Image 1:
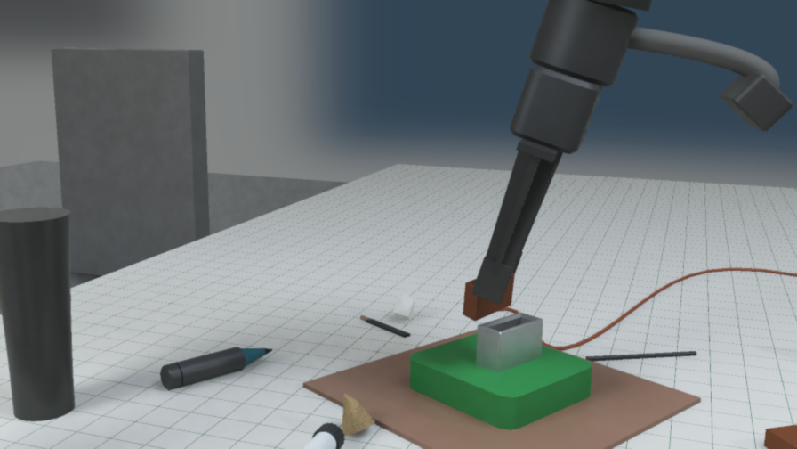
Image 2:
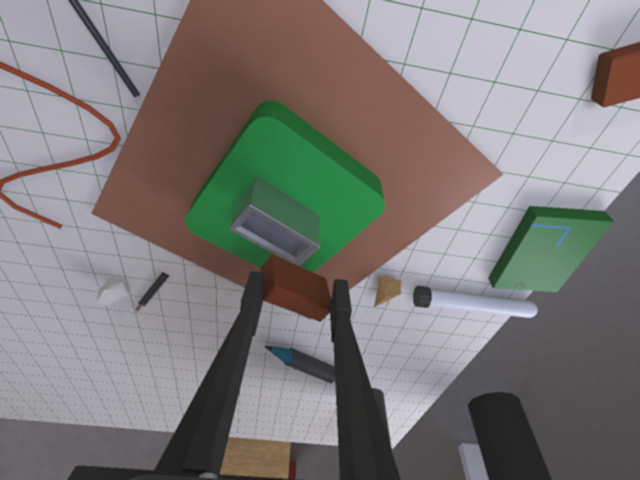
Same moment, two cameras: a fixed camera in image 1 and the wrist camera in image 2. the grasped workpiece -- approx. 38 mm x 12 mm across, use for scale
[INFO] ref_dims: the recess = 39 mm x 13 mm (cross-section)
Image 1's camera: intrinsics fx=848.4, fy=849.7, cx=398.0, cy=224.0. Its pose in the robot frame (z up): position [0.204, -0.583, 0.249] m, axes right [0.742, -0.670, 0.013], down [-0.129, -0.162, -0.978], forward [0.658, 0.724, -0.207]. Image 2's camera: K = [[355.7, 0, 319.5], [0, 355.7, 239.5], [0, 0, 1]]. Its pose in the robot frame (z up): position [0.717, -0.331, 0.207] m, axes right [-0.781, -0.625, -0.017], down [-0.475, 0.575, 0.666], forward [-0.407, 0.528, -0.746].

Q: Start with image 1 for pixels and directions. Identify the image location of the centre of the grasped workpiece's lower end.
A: x=487, y=310

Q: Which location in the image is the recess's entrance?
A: x=510, y=322

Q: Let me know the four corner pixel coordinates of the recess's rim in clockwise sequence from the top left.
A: x=485, y=325, x=521, y=314, x=535, y=318, x=499, y=330

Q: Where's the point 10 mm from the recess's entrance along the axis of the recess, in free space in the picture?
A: x=511, y=308

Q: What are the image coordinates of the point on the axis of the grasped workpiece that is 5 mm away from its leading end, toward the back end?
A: x=487, y=304

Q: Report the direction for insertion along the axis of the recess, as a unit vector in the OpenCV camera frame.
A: [-0.01, 0.98, 0.21]

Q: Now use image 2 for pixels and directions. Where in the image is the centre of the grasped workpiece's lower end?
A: x=293, y=272

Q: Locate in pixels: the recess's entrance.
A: x=275, y=238

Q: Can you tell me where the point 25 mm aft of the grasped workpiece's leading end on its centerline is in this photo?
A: x=299, y=304

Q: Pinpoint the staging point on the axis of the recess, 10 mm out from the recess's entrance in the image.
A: x=273, y=250

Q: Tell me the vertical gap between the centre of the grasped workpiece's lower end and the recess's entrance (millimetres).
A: 10.6 mm

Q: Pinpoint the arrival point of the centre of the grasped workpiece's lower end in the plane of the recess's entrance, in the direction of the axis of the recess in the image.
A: x=295, y=259

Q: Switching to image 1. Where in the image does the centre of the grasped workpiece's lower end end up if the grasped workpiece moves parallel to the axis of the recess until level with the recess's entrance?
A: x=486, y=325

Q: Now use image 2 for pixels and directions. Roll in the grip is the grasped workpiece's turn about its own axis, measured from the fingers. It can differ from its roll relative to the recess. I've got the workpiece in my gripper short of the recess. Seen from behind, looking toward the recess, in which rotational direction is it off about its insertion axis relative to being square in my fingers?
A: Clockwise

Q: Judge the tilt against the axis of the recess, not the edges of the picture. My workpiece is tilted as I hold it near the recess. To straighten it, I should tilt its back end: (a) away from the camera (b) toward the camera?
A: a

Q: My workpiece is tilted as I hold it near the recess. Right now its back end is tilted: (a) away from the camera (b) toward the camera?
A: b

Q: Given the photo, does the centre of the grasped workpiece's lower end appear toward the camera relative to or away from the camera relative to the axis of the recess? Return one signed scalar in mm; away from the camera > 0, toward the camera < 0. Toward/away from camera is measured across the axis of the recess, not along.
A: 14.7

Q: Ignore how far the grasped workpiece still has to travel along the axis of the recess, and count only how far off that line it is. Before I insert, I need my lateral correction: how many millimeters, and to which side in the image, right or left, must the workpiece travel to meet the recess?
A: 13.0 mm, left

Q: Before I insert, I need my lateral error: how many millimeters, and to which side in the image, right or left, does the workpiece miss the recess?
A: 13.0 mm, right

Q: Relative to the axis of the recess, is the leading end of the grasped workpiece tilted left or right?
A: Left

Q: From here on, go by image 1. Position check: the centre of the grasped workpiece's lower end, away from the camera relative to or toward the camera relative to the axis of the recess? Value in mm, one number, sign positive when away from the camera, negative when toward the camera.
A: -10.0
